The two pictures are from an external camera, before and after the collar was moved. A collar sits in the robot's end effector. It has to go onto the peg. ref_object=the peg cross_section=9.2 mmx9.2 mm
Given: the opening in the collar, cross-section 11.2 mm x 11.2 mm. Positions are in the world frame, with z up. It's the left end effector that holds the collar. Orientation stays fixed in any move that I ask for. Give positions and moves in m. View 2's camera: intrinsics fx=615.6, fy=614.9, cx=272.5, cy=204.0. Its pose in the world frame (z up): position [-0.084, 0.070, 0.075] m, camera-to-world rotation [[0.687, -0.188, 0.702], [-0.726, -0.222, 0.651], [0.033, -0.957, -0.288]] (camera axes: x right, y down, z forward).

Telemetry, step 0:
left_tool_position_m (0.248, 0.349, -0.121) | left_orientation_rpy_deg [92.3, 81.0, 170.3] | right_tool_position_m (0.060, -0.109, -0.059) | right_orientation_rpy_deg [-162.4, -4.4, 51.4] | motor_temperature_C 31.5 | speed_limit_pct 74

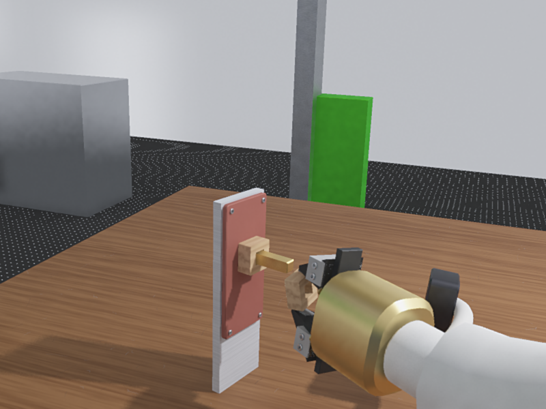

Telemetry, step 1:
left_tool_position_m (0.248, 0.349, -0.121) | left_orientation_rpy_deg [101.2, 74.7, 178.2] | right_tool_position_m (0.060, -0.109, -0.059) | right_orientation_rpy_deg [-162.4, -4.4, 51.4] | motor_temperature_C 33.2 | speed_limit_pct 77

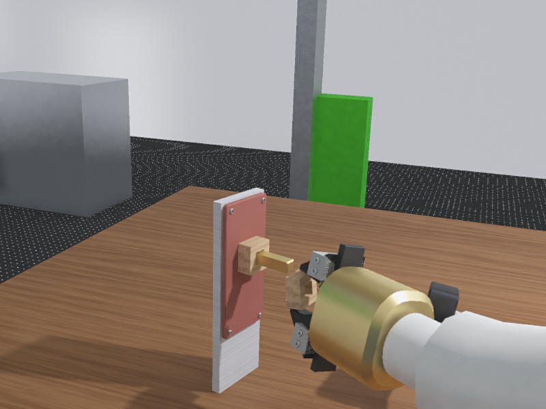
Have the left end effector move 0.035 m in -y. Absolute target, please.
(0.248, 0.314, -0.121)
